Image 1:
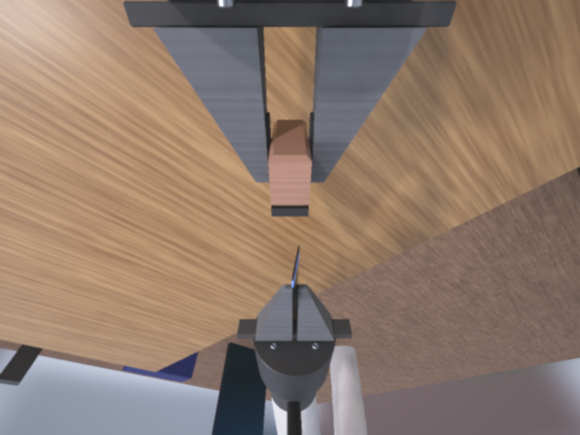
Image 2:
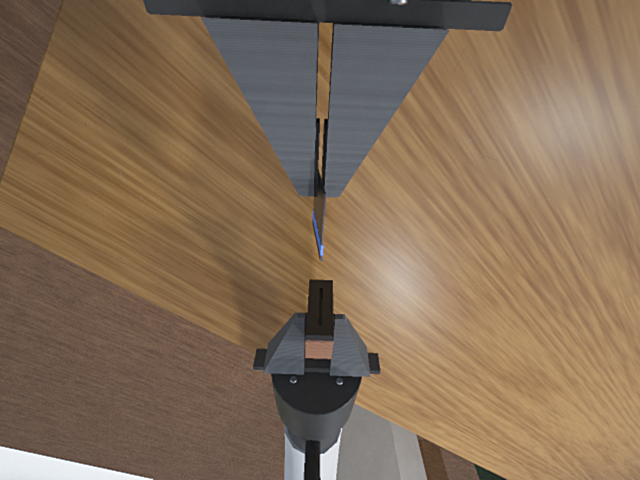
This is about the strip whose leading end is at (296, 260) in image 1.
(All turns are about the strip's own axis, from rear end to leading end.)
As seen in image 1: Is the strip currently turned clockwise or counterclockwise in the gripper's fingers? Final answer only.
Clockwise
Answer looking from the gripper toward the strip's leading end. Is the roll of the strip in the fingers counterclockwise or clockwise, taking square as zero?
Counterclockwise
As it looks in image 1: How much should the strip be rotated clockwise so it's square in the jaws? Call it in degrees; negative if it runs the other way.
-10
